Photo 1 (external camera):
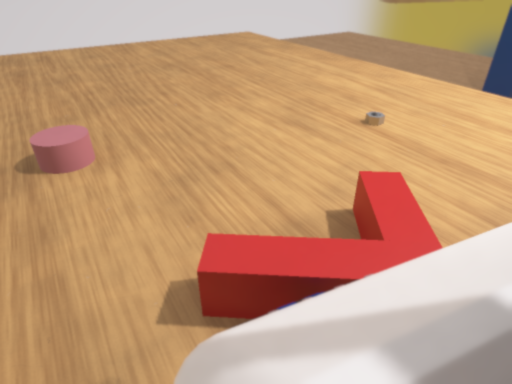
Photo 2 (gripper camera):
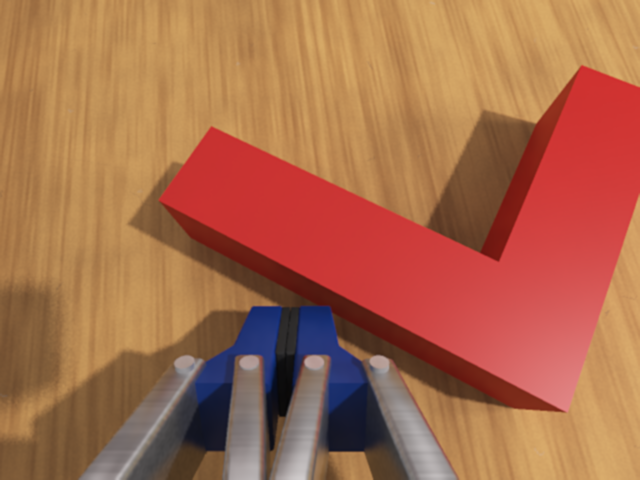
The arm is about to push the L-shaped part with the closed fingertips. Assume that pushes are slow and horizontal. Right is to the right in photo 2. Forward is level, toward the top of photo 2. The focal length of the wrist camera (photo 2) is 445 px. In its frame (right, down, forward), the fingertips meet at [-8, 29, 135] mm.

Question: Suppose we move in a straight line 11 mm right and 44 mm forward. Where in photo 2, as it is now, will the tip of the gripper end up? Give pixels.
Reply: [327, 203]

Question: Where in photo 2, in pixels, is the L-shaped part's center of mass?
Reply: [441, 241]

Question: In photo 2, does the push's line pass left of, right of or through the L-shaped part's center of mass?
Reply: Left of it

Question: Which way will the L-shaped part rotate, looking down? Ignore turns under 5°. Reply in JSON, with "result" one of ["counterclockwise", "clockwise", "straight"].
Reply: {"result": "clockwise"}

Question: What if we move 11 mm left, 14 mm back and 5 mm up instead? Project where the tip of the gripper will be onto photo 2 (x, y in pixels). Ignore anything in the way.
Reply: [251, 383]

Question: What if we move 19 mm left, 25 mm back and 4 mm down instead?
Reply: [225, 426]

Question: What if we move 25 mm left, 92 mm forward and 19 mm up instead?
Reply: [217, 49]
